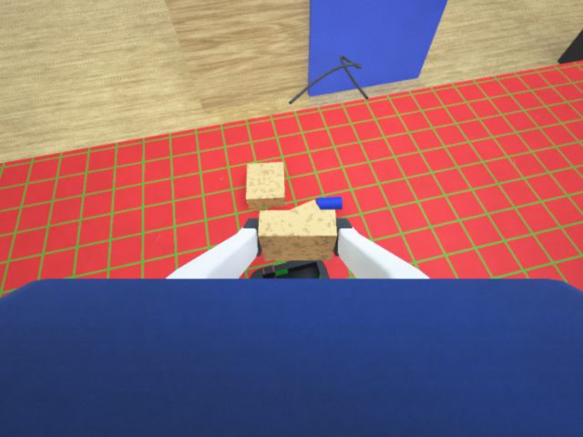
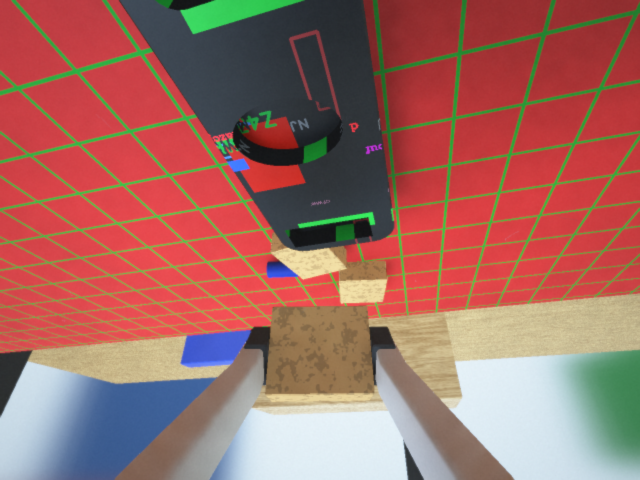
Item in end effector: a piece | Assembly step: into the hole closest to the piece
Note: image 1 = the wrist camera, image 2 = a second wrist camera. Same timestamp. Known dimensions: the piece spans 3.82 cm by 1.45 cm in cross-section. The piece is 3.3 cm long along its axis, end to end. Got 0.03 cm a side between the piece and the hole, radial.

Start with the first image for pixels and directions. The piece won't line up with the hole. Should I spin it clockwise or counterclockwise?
Spin it 14° counterclockwise.
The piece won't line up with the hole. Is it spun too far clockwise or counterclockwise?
It's spun 14° too far clockwise.
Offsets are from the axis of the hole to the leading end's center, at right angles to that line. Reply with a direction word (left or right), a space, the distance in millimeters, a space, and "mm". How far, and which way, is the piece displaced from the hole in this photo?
right 4.6 mm
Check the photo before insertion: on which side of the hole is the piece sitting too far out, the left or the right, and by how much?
The right, 4.6 mm
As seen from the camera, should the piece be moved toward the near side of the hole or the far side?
near
